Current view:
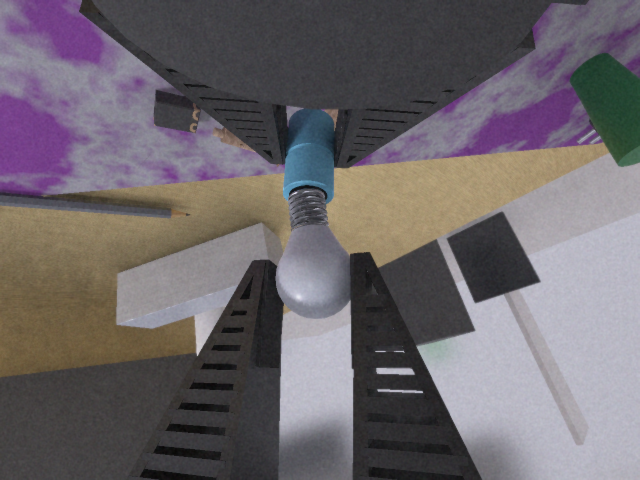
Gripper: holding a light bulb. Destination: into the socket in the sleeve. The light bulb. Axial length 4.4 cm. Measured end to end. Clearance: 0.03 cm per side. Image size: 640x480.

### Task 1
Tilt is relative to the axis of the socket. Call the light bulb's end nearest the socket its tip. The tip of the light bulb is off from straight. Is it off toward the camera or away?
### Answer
toward
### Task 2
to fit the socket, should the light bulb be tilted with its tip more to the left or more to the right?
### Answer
right
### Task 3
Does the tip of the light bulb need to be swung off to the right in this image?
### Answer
Yes.
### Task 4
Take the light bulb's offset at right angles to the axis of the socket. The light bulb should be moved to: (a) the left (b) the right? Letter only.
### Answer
b
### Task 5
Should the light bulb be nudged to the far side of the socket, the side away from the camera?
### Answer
Yes
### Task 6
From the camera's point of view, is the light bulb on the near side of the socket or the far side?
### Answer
The near side.
